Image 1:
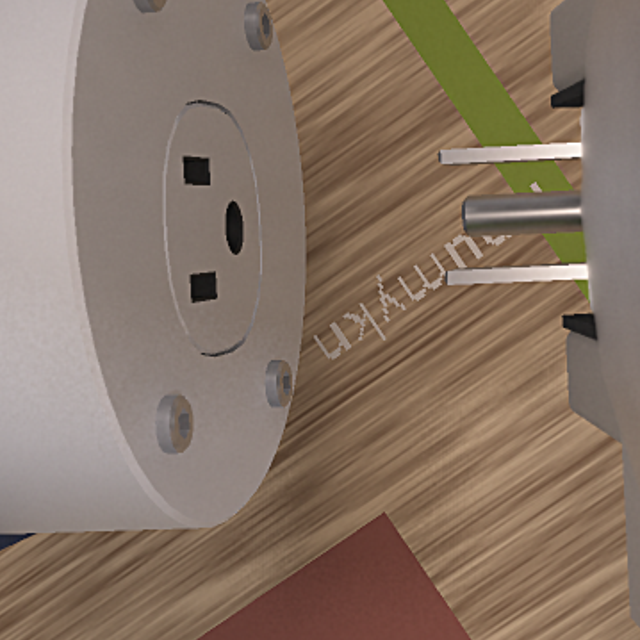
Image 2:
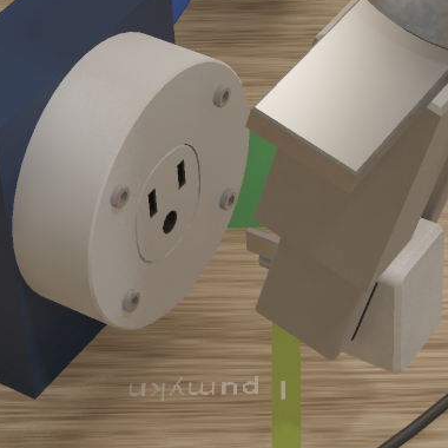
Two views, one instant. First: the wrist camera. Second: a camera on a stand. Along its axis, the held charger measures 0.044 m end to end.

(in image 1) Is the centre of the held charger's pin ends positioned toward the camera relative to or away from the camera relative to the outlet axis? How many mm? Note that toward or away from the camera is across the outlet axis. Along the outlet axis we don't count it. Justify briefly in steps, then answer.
Image 1: tip at (455, 217), outlet at (216, 228)
Image 2: tip at (261, 238), outlet at (168, 204)
Let g be the gap along the axis, d the offset away from image 1's camera, and s the offset downward in image 1
s ≈ 0.0 mm
In image 1 it looks 25.6 mm out along the axis: 0.94 g + 0.34 d = 25.6
In image 2 it looks -0.6 mm across the axis (down is positive): 0.68 d + 0.74 s = -0.6
Solving: g = 27.6 mm, d = -0.9 mm
Answer: toward, 0.9 mm
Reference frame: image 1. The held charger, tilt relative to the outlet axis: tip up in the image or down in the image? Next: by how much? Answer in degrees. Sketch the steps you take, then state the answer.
Tip at (455, 217)
10 mm back along its center line: (544, 212)
If it were straight, that would be at (544, 212)
The difference has a component of 0.0 px down in the image
At about 9.09 px/mm, that's 0.0 / 9.09 = 0.0 mm
Its back end leans asin(0.0 / 10) = 0° that way
Answer: 0 degrees
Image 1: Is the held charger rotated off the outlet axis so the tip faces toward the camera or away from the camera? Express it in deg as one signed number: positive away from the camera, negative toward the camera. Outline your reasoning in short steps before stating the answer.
If it were straight, the held charger would be seen about 79° from end-on
It's seen about 79° from end-on
Its back end leans 79 - 79 = 0°
Answer: 0
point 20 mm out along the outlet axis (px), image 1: (390, 219)
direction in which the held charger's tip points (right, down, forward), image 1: [-0.99, 0.05, 0.09]
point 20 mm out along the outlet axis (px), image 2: (236, 231)
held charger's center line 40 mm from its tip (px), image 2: (405, 295)
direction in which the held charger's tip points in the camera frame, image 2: [-0.85, -0.34, 0.41]
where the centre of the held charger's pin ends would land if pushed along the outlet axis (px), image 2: (168, 201)
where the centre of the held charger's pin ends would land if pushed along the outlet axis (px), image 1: (214, 228)
